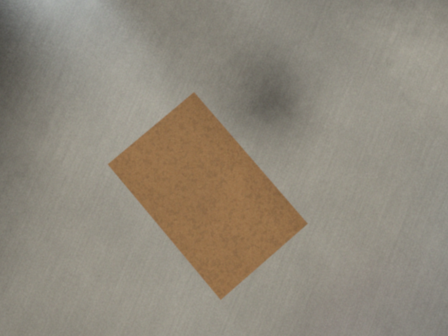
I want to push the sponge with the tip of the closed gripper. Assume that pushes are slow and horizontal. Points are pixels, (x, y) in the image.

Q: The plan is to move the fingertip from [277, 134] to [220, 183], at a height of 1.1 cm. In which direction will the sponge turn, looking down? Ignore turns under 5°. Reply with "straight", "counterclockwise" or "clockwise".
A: straight
